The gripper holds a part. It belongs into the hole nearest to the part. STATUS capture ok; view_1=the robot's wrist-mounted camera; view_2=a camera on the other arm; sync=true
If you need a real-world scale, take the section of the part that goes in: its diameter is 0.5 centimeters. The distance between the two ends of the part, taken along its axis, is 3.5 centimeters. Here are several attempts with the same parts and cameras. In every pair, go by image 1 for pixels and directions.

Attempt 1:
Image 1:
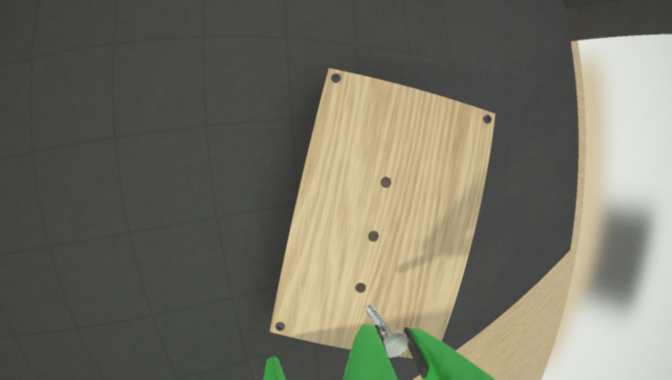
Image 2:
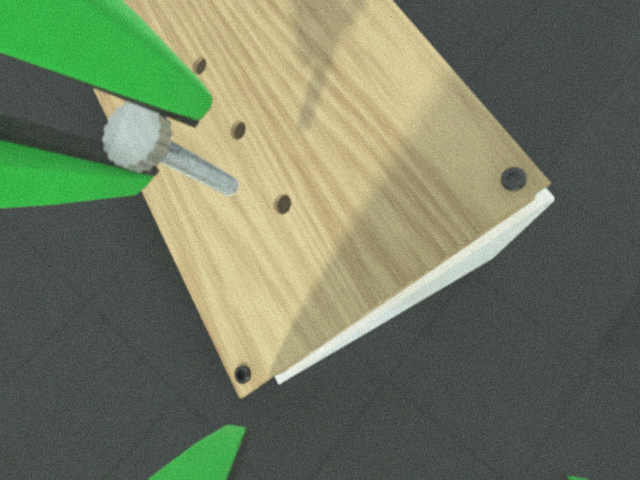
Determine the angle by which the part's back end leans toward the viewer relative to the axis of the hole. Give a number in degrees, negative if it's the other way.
-7.2
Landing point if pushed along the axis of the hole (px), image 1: x=364, y=290
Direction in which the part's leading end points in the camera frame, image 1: [-0.19, -0.08, 0.98]

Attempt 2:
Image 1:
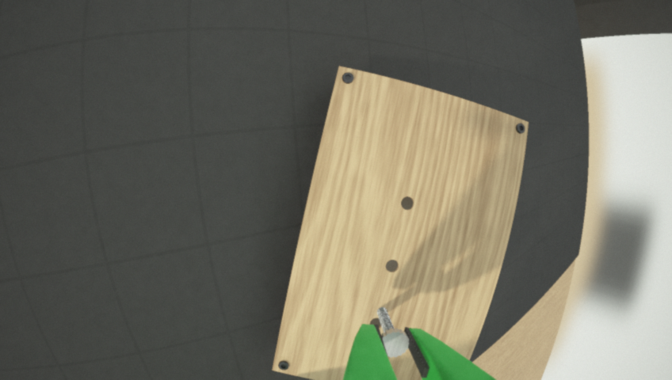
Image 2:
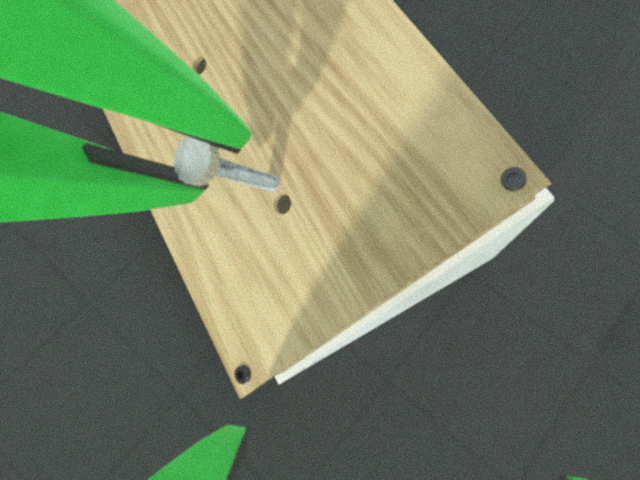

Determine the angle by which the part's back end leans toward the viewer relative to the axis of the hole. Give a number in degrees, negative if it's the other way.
-0.5
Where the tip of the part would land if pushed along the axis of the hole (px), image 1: x=381, y=311
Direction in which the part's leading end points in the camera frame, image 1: [-0.01, -0.01, 1.00]

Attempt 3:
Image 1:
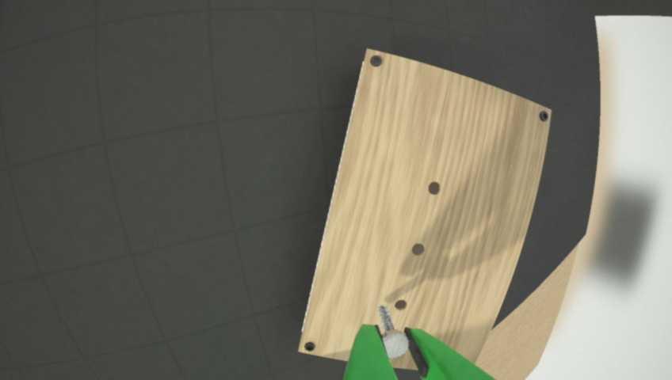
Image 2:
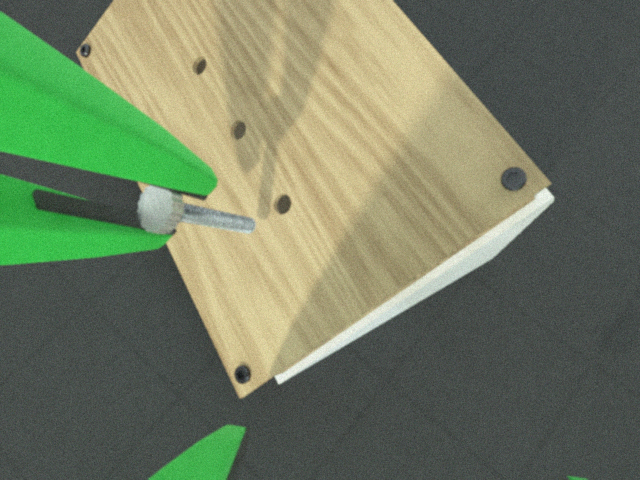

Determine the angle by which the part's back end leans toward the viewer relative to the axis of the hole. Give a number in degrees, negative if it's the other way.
2.4
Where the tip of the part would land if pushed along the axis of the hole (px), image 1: x=381, y=304
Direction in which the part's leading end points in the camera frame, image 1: [0.01, -0.06, 1.00]

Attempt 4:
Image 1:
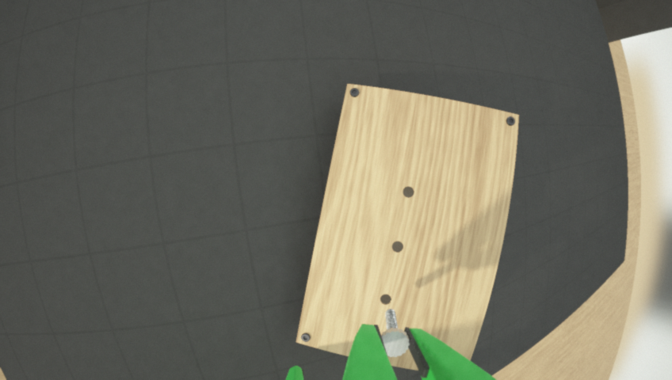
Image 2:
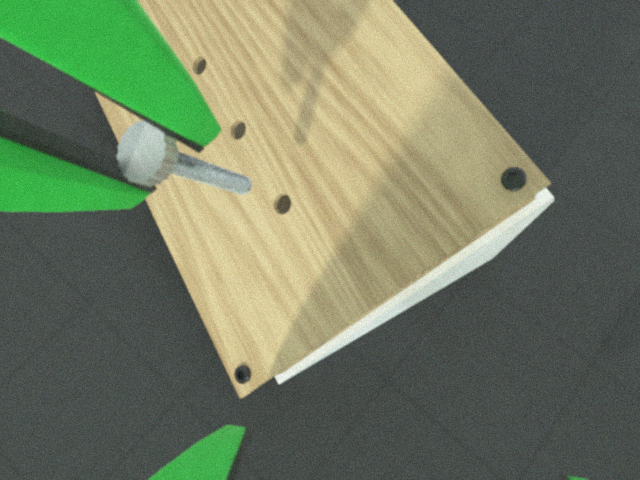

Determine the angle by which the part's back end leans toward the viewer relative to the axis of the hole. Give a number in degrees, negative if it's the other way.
-2.9
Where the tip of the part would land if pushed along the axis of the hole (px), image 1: x=390, y=300
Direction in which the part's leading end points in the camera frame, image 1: [0.12, 0.02, 0.99]

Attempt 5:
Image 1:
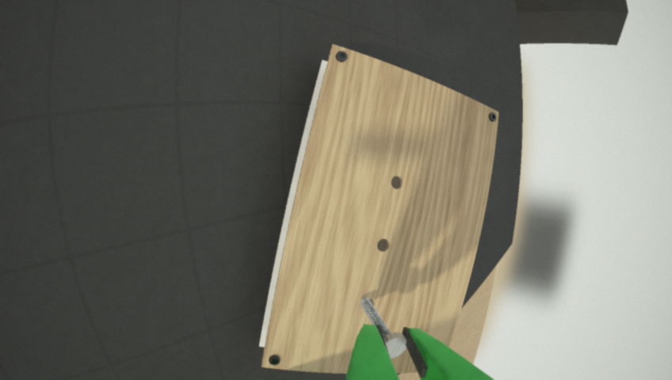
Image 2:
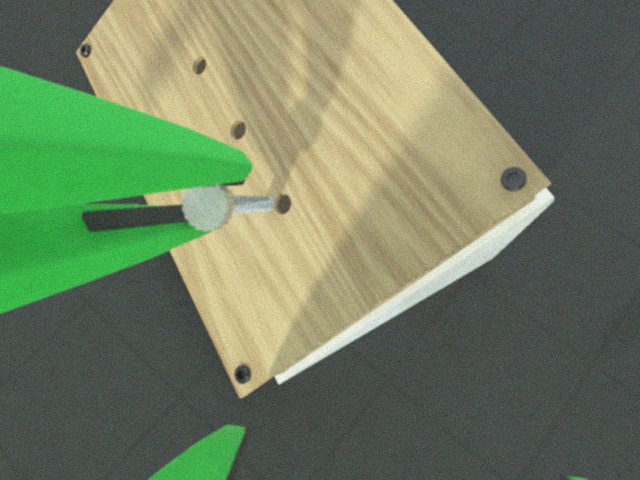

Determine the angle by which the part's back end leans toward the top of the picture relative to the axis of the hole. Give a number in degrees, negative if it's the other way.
-13.5
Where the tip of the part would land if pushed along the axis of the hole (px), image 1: x=363, y=300
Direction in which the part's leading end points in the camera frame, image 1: [-0.26, -0.25, 0.93]
